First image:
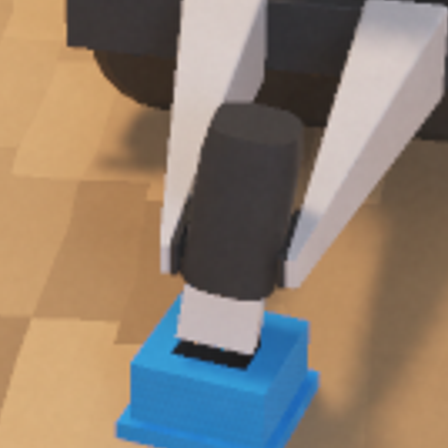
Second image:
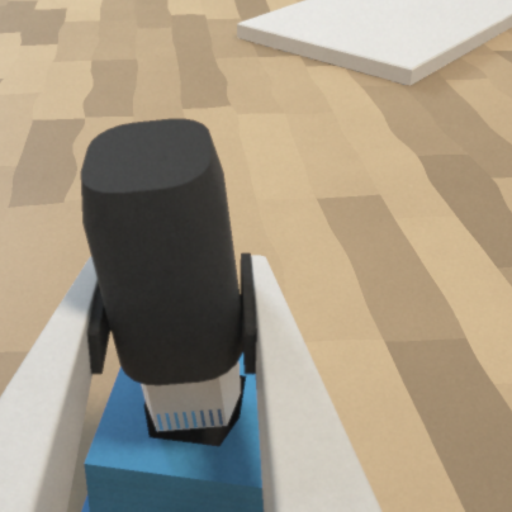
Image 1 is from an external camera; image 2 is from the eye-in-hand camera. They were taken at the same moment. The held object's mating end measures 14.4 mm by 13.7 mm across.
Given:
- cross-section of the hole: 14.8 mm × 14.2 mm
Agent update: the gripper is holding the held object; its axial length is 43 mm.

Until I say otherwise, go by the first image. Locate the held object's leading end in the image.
(221, 329)
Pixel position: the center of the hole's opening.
(221, 341)
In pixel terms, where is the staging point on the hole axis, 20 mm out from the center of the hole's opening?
(223, 251)
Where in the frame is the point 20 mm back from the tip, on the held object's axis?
(237, 235)
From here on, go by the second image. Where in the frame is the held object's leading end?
(193, 390)
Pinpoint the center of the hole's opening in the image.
(193, 404)
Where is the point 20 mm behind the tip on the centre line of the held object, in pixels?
(174, 292)
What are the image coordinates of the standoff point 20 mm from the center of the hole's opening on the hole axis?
(191, 300)
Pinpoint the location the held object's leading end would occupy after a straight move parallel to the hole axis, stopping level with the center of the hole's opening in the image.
(193, 404)
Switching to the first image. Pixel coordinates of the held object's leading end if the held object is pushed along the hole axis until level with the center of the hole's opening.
(220, 341)
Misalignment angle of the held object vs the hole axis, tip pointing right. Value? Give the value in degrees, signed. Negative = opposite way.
-7
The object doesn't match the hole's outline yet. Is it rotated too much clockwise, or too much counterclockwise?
It's rotated too much counterclockwise.
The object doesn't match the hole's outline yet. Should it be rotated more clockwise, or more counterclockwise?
It should be rotated more clockwise.
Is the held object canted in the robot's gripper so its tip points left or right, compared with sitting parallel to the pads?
Left
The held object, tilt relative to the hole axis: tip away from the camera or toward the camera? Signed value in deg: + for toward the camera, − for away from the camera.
3
